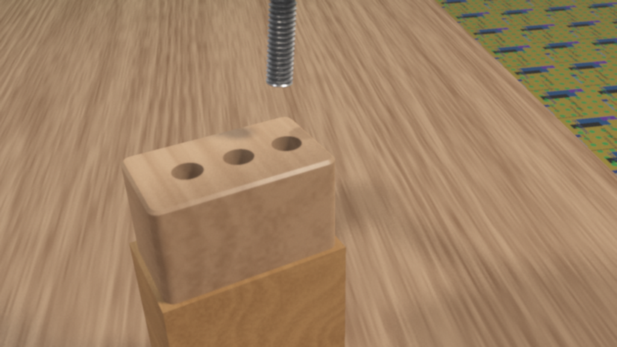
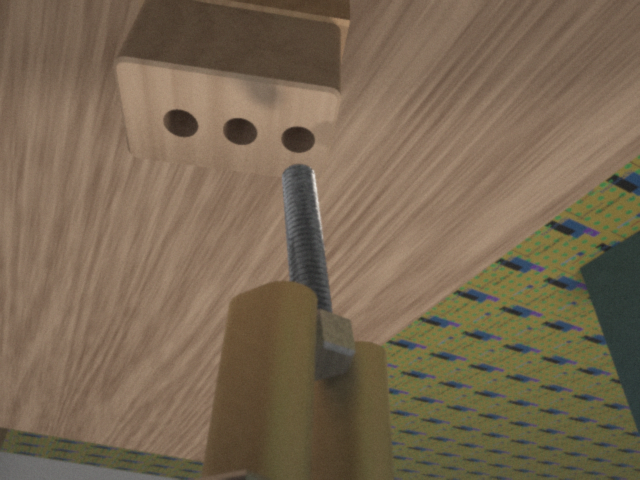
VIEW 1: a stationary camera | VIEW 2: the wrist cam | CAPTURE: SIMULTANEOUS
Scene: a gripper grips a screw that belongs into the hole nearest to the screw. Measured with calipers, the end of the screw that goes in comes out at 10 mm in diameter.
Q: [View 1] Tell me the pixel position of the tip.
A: (279, 83)

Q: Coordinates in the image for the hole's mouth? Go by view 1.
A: (286, 143)

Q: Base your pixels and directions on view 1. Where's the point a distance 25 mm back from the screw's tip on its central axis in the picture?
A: (282, 13)

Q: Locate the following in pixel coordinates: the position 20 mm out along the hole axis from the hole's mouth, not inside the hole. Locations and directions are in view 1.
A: (284, 94)

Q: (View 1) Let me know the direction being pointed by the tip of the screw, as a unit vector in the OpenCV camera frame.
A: [-0.06, 0.89, 0.45]

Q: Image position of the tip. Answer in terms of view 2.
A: (298, 175)

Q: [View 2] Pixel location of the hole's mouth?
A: (298, 139)

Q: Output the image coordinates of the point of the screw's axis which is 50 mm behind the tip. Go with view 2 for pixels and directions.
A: (313, 317)

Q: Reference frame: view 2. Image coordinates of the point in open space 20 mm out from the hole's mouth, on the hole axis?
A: (294, 182)

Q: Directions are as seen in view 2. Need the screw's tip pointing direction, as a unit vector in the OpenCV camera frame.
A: [-0.10, -0.75, 0.65]

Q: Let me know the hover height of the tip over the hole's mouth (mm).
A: 22 mm

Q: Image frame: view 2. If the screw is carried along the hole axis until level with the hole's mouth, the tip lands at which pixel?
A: (301, 128)

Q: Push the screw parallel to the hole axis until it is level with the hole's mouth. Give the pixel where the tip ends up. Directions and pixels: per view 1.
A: (281, 137)

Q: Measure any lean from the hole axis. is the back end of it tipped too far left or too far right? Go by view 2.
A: right

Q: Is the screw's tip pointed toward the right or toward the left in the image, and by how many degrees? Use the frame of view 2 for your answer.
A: Toward the left, 7°

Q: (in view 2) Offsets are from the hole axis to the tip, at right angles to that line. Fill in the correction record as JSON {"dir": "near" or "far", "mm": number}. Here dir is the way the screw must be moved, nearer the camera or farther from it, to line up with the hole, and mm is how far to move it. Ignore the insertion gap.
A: {"dir": "far", "mm": 5}

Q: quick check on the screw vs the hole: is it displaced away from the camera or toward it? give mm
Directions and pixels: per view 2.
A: toward the camera, 5 mm

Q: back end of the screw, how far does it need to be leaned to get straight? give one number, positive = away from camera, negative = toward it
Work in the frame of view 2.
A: +2°

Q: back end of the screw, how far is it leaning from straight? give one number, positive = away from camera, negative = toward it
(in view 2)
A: -2°
